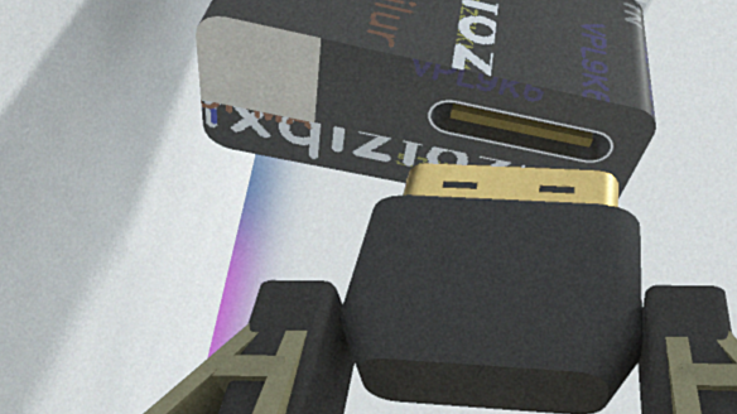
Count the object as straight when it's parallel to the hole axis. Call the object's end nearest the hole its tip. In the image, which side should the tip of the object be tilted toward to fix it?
Left

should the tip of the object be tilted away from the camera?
no

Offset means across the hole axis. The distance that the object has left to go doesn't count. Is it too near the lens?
Yes

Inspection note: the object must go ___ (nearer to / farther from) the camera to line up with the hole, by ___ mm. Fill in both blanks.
Farther from, 7 mm

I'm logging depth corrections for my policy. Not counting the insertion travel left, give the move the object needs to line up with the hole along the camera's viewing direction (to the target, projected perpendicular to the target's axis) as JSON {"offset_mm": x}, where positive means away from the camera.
{"offset_mm": 7}

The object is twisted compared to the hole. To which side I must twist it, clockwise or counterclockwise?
Clockwise

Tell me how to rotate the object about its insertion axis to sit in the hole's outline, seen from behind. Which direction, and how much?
Clockwise, 17 degrees

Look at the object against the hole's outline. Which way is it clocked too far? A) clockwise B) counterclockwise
B

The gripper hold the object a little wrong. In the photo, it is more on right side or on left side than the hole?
Left side

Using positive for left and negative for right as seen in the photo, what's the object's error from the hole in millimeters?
+1 mm

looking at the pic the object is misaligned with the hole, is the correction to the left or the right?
to the right
